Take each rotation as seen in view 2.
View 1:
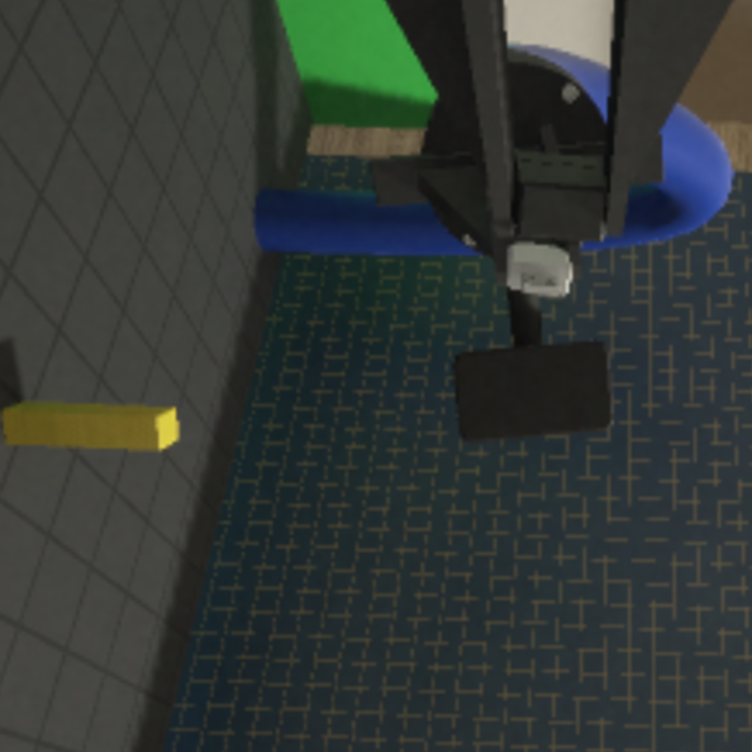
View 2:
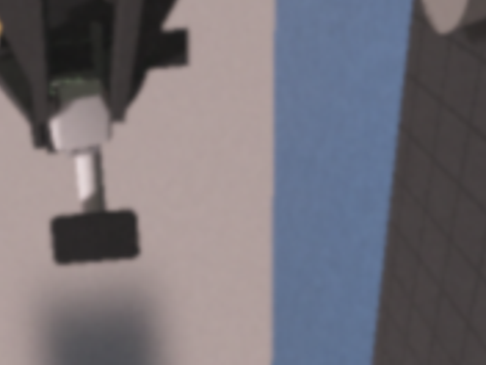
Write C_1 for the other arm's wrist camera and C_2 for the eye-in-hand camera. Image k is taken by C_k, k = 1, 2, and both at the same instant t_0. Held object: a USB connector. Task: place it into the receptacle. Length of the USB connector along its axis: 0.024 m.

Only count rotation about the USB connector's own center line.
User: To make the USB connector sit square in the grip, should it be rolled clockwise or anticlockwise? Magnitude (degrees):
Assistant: clockwise, 12.2 degrees

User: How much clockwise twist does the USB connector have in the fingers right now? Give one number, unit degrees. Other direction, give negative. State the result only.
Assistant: -12.2
